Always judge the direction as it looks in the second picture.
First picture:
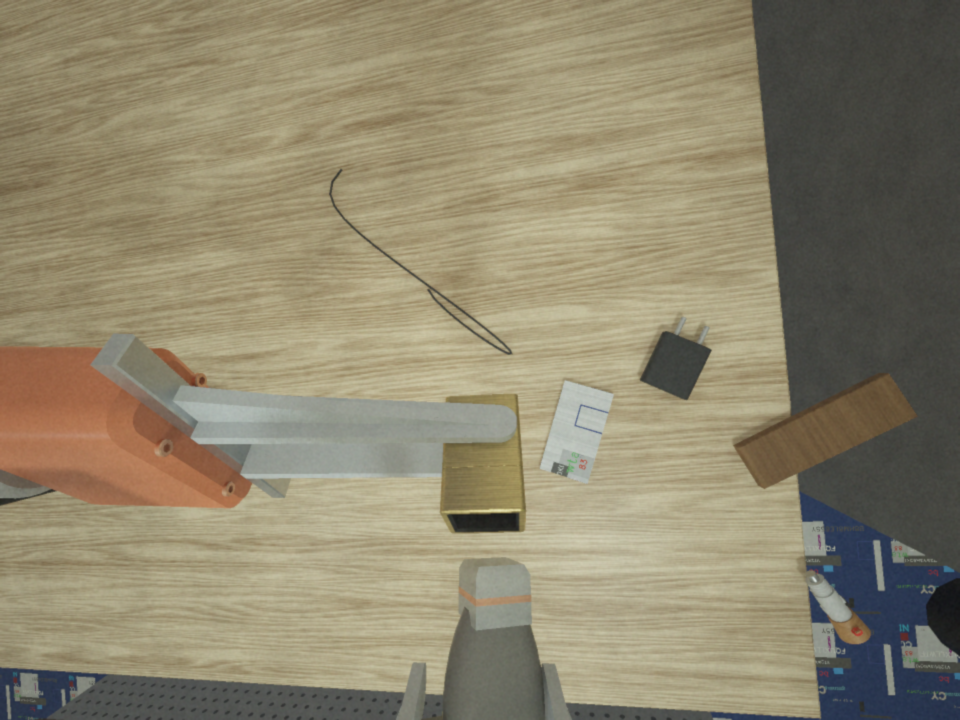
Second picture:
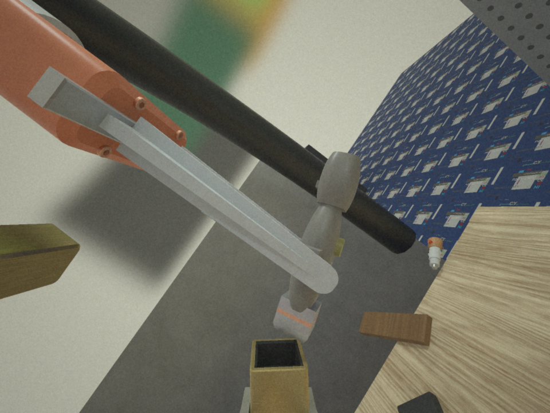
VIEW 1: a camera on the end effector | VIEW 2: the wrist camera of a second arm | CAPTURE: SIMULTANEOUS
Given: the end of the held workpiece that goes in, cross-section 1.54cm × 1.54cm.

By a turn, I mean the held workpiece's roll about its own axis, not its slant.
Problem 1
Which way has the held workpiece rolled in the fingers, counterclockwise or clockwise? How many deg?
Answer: clockwise, 20°
